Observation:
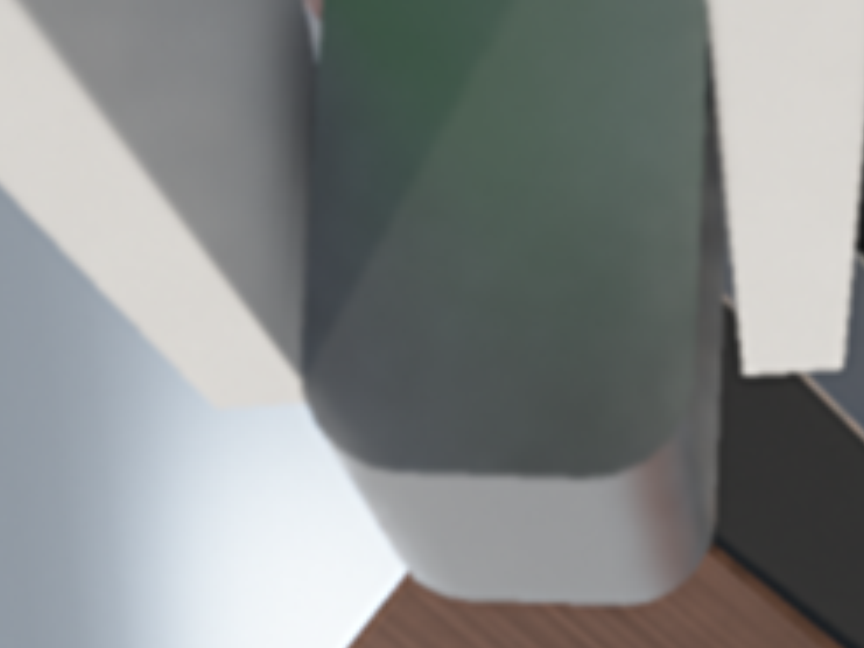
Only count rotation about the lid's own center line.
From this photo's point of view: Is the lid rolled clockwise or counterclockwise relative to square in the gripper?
Clockwise
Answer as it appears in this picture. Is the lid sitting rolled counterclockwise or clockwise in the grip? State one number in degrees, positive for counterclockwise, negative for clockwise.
-6
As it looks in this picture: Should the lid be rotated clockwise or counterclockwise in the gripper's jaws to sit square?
Counterclockwise
